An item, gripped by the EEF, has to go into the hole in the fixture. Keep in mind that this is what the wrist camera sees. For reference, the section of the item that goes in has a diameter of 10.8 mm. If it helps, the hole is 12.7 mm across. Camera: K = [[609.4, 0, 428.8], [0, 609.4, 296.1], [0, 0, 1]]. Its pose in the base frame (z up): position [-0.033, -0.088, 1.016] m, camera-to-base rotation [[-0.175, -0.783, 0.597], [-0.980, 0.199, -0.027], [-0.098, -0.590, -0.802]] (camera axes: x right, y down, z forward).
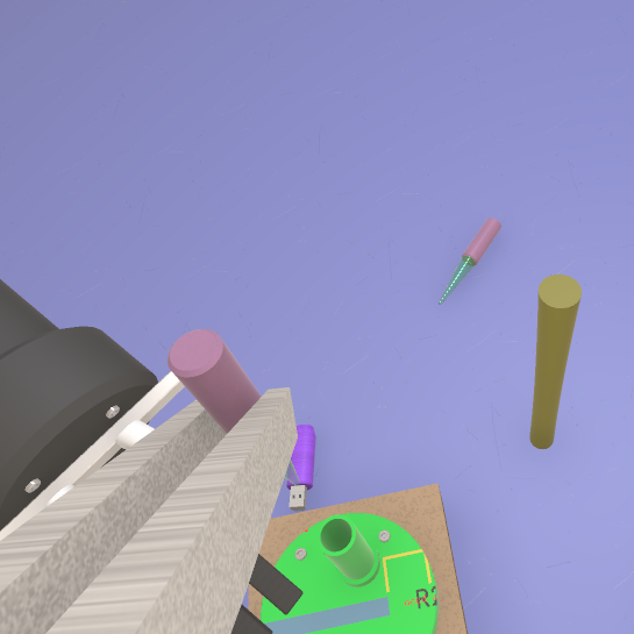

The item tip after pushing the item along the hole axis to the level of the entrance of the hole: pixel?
[336, 532]

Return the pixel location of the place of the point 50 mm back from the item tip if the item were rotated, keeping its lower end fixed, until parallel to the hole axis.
[242, 413]

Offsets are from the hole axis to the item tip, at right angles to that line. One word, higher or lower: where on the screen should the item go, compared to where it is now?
lower

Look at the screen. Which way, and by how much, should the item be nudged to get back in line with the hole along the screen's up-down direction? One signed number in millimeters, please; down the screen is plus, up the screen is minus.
+0.9 mm

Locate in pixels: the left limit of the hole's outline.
[320, 535]

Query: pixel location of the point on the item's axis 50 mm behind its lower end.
[242, 413]

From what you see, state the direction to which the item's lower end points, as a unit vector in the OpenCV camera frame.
[0.10, 0.59, 0.80]

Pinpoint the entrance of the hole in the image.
[336, 534]

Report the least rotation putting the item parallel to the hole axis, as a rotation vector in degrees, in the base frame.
[0, 0, 0]

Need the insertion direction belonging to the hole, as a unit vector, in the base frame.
[0.00, 0.00, -1.00]

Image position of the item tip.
[296, 481]

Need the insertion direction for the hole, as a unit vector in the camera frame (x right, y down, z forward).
[0.10, 0.59, 0.80]

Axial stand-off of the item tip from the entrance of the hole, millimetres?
58.3 mm

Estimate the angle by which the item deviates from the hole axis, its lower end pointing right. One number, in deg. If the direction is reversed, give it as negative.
0

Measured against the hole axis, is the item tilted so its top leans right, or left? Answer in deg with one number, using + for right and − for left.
0
